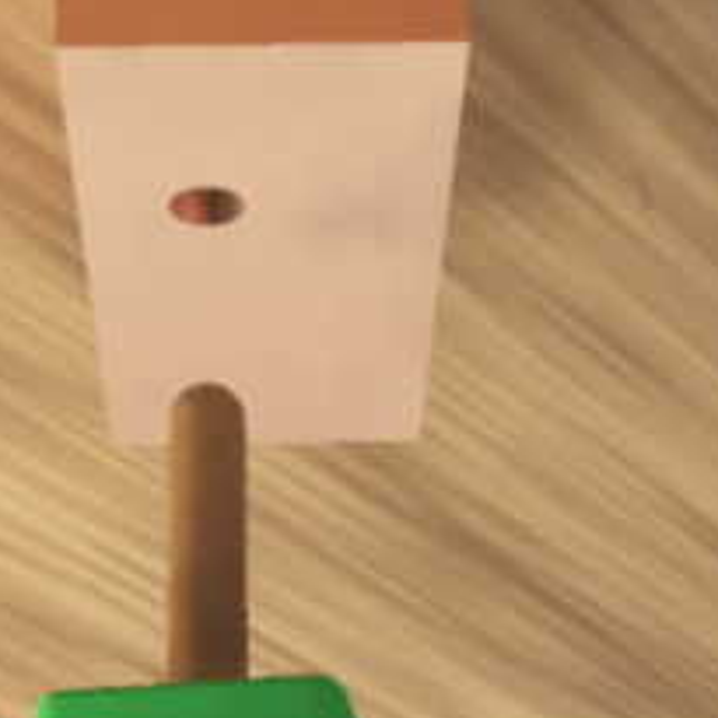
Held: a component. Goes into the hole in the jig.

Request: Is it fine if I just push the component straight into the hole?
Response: Yes. It's lined up and straight, so guide it straight in.
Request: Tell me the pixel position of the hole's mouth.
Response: [207, 206]
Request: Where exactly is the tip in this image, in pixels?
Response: [207, 387]
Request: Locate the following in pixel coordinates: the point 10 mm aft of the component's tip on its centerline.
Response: [207, 549]
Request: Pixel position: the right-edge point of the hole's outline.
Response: [245, 206]
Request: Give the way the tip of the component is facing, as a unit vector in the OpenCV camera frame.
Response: [-0.01, -0.86, 0.52]
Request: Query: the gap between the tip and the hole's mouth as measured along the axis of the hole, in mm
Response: 12.1
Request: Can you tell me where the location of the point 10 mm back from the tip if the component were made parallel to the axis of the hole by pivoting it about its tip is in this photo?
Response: [207, 549]
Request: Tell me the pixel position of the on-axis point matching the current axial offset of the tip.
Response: [207, 387]
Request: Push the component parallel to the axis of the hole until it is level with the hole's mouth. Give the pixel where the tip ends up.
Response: [207, 206]
